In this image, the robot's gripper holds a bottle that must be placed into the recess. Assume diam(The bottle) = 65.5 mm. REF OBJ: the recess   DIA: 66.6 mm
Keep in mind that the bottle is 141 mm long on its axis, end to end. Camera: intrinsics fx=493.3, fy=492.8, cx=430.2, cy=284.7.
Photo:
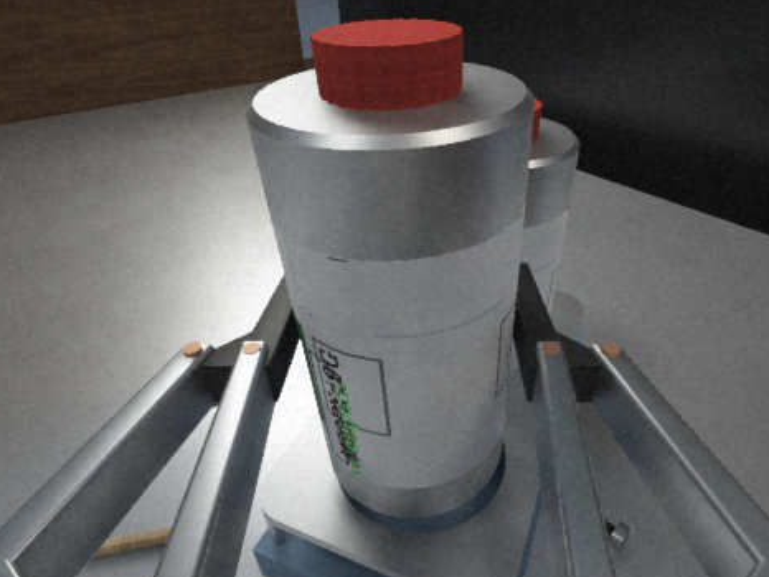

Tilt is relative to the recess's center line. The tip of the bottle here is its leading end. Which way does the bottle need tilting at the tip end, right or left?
Left

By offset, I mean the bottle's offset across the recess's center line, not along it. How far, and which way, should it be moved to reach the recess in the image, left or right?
1.7 mm right

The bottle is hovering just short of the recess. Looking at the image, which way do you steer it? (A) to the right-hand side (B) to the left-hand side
A

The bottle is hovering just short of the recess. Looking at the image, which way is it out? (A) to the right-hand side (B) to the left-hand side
B
